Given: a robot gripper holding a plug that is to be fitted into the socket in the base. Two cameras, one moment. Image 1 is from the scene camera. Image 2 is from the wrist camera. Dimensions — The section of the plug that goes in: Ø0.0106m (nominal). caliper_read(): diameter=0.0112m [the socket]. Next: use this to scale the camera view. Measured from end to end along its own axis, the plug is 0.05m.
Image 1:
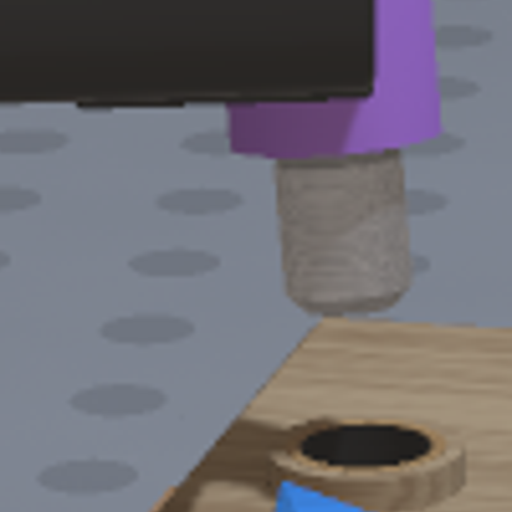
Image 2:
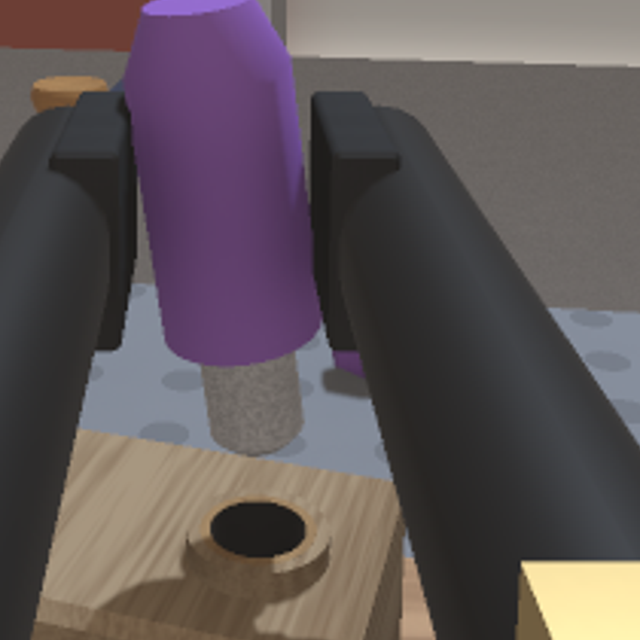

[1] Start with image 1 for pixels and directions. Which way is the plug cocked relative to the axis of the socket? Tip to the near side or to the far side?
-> near side
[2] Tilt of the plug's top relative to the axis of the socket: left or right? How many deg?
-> left, 4 degrees
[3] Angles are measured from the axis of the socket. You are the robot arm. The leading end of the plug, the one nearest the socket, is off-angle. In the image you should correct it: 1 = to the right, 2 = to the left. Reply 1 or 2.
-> 2
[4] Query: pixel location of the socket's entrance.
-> (366, 446)
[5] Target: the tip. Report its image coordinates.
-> (350, 307)
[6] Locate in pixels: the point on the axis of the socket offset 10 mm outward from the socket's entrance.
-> (363, 331)
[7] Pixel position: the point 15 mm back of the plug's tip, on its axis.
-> (335, 126)
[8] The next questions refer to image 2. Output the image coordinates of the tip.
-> (258, 437)
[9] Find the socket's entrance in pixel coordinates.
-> (258, 528)
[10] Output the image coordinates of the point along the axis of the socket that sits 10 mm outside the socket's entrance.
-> (258, 449)
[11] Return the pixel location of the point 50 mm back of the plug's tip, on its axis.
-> (197, 4)
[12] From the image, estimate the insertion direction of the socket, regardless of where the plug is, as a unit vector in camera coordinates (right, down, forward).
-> [0.00, 0.98, 0.20]
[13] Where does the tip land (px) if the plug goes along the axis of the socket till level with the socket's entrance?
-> (257, 533)
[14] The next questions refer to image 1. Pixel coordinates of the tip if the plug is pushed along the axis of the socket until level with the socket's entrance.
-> (353, 446)
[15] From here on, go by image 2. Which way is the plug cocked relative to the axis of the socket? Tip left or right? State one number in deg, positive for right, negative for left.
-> 8
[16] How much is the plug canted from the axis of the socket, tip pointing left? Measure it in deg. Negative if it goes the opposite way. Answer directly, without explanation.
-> -8
